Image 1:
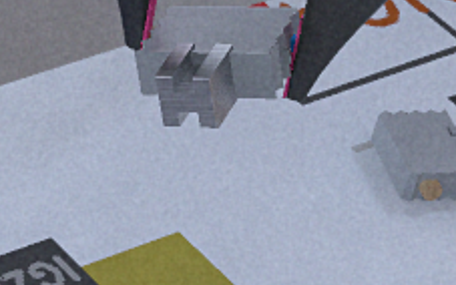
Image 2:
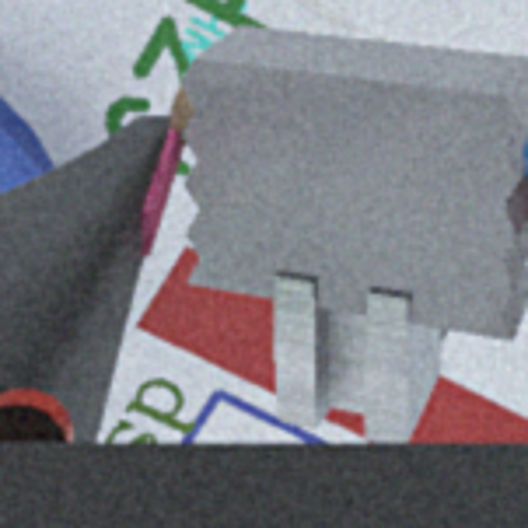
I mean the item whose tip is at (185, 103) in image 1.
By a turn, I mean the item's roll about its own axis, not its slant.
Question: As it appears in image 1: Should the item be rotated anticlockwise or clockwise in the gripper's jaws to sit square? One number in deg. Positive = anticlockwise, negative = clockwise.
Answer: -19
